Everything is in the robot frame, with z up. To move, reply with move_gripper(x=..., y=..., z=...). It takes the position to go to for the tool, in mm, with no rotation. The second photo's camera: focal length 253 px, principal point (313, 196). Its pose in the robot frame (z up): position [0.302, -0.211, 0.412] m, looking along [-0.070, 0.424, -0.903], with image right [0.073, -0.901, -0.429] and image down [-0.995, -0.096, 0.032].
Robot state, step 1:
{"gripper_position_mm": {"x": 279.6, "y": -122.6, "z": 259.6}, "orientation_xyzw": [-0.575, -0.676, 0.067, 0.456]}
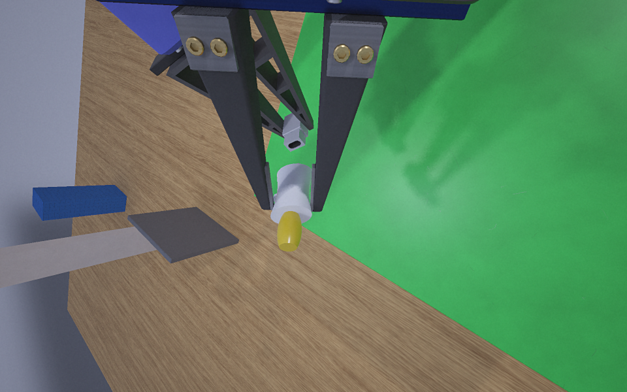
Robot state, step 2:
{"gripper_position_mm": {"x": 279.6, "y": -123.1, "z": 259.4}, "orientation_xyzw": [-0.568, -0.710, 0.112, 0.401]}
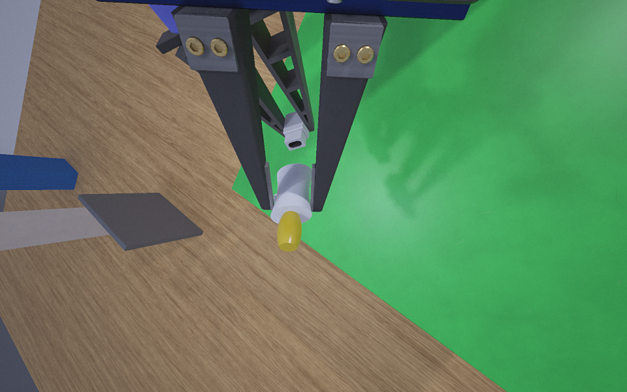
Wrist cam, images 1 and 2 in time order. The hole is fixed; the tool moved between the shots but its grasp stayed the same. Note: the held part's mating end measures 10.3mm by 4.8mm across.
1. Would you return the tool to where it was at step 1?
move_gripper(x=279.6, y=-122.6, z=259.6)
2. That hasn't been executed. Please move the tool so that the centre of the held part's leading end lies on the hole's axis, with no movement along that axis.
move_gripper(x=280.5, y=-121.9, z=261.3)
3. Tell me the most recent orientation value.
[-0.568, -0.710, 0.112, 0.401]
